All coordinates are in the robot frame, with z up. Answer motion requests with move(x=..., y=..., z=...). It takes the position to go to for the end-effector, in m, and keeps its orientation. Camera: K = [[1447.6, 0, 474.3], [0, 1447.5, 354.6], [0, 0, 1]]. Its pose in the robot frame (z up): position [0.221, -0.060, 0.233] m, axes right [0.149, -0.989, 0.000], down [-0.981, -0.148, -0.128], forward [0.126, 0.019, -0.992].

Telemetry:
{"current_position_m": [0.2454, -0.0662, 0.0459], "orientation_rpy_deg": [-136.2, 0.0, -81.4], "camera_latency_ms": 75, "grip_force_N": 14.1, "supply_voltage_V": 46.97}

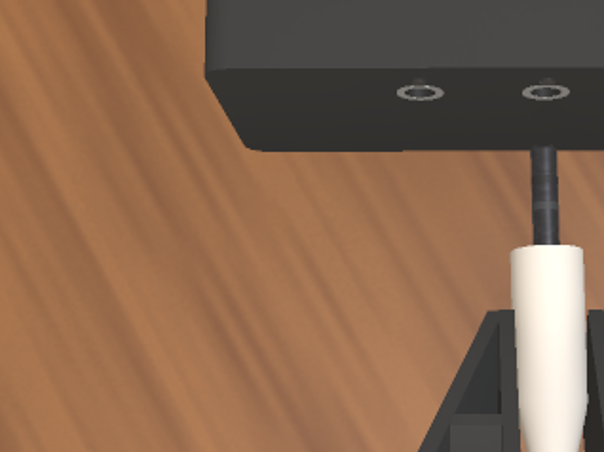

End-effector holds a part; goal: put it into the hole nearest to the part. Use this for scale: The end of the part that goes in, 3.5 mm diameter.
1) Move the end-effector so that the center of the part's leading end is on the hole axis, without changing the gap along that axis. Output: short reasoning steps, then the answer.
Now at [0.2454, -0.0662, 0.0459]
Move by [0.0001, -0.0004, -0.0006]
x: 0.2454 + 0.0001 = 0.2455
y: -0.0662 - 0.0004 = -0.0666
z: 0.0459 - 0.0006 = 0.0453
Answer: move(x=0.2455, y=-0.0666, z=0.0453)

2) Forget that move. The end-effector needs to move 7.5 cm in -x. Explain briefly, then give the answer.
Now at [0.2454, -0.0662, 0.0459]
Move by [-0.0750, 0.0000, 0.0000]
x: 0.2454 - 0.0750 = 0.1704
y: -0.0662 + 0.0000 = -0.0662
z: 0.0459 + 0.0000 = 0.0459
Answer: move(x=0.1704, y=-0.0662, z=0.0459)
